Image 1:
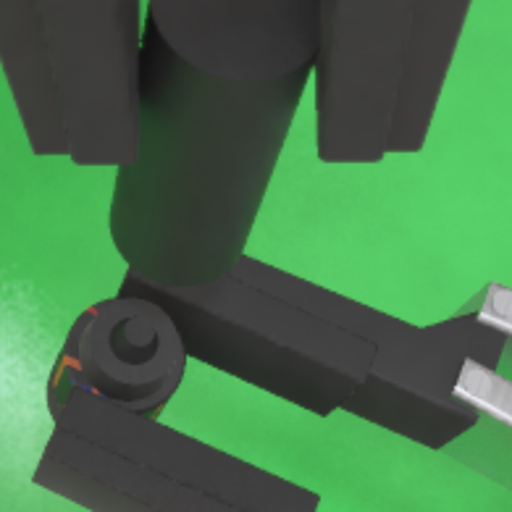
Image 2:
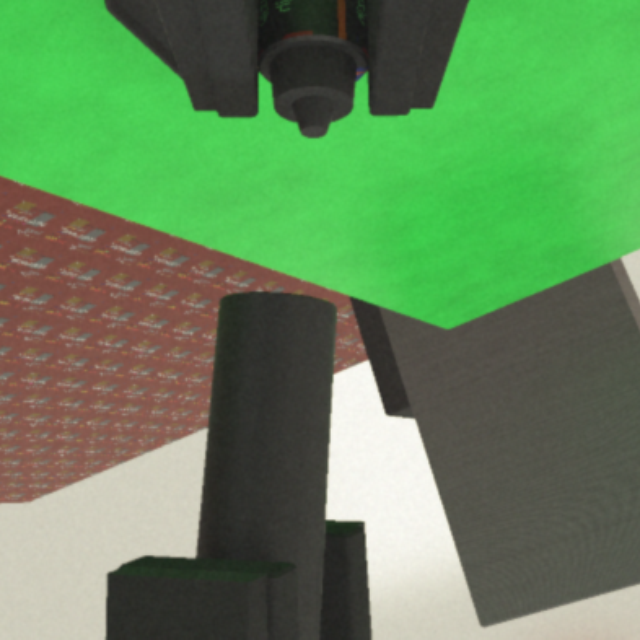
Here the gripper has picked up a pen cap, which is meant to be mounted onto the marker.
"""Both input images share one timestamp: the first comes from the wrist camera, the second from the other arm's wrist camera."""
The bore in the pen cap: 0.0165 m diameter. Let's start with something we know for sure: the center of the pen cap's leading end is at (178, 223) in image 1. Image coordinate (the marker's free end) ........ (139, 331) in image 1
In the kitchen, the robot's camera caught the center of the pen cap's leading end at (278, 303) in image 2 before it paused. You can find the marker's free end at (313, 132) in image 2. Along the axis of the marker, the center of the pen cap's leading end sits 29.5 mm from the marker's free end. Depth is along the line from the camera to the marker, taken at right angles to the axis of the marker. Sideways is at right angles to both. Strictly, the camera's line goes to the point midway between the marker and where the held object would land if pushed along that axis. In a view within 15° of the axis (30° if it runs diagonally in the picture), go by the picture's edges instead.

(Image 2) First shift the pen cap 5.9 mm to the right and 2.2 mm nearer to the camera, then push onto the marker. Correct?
No. Tilt the pen cap's back end 4° to the right and 6° nearer to the camera, pivoting on its leading end. Then make that move, and slide it straight on.
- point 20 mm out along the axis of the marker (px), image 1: (162, 290)
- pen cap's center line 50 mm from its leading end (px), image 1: (238, 7)
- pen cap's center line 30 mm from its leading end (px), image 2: (264, 500)
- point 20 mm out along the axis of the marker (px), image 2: (315, 242)
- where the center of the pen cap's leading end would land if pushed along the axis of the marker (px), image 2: (279, 138)
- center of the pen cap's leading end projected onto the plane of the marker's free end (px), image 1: (142, 292)

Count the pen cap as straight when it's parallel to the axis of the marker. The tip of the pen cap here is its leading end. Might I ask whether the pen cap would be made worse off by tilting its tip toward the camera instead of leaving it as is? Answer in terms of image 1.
Yes
